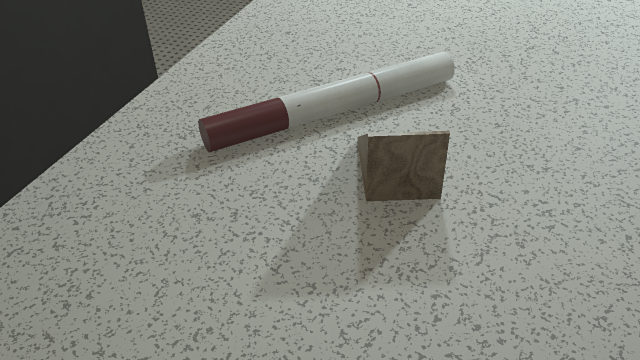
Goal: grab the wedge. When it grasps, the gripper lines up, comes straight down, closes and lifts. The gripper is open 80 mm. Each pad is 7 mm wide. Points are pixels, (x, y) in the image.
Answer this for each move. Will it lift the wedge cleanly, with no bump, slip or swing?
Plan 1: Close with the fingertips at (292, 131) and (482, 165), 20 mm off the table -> Yes.
